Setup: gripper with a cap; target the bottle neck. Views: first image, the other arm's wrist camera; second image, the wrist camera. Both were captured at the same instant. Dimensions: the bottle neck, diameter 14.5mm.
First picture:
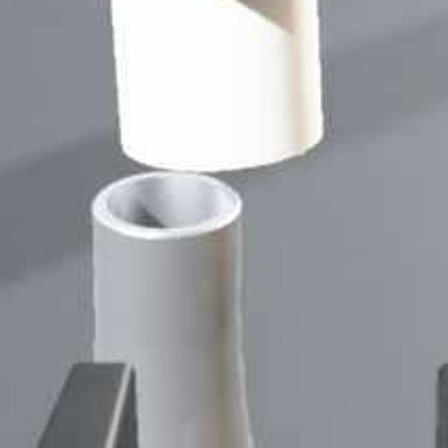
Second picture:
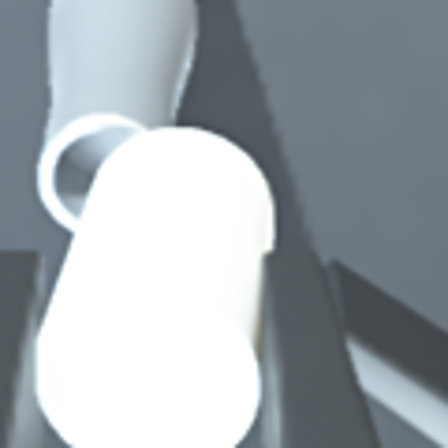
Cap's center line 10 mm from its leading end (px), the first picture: (216,35)
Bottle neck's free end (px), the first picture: (166,201)
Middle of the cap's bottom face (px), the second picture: (182,212)
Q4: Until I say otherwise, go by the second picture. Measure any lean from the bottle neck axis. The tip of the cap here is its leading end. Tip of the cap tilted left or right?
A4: Right
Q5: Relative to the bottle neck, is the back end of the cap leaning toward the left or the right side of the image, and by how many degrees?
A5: Toward the left side, 7 degrees
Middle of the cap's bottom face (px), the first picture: (222,140)
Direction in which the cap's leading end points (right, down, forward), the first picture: [0.05, 0.98, 0.20]
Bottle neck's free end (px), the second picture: (105,179)
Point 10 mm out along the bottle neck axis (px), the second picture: (100,227)
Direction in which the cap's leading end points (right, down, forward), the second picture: [0.12, -0.27, 0.95]
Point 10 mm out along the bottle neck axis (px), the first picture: (166,106)
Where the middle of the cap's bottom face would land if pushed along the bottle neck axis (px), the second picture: (182,168)
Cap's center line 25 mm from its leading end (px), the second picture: (148,362)
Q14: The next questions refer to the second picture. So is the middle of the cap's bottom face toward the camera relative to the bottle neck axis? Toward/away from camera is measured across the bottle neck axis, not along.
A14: Yes
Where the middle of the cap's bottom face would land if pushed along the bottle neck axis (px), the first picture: (222,230)
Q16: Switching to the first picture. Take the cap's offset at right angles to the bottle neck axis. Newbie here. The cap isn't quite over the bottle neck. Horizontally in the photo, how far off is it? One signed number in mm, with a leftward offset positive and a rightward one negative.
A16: -5 mm
